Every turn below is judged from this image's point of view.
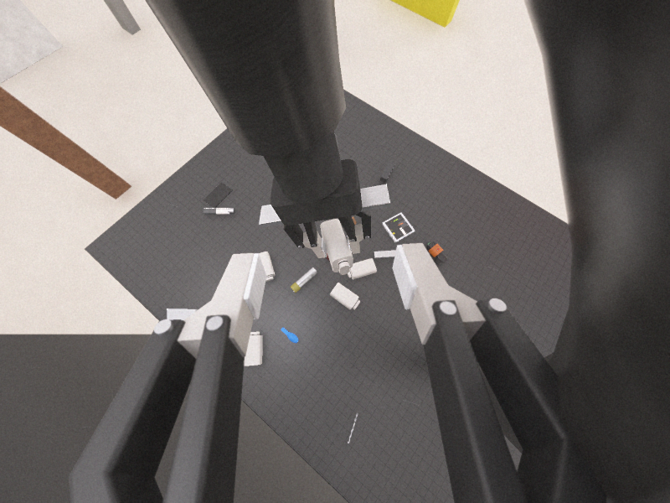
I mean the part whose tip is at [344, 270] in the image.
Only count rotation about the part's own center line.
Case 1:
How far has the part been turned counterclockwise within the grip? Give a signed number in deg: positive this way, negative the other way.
-10
